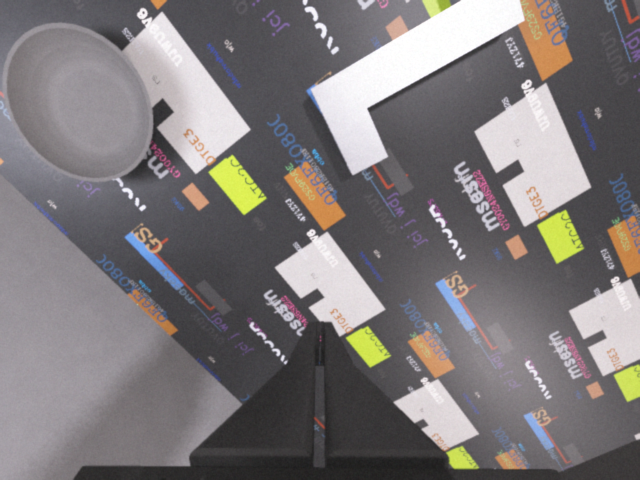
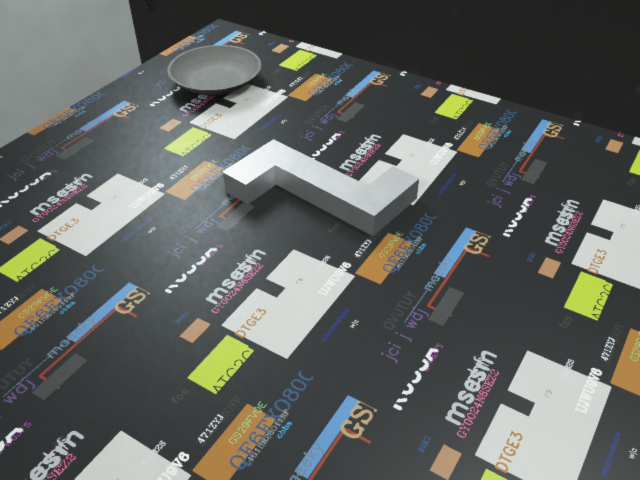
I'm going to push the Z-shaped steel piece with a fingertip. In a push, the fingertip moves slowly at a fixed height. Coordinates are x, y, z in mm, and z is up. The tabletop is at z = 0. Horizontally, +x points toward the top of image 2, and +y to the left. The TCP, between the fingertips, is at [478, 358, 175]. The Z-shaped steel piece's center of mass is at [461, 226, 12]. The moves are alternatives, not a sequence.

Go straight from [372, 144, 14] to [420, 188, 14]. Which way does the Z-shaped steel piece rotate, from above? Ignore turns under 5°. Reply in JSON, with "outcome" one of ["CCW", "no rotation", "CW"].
{"outcome": "no rotation"}

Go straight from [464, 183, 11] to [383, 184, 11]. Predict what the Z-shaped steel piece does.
It slides, and turns clockwise by about 35° (seen from above).
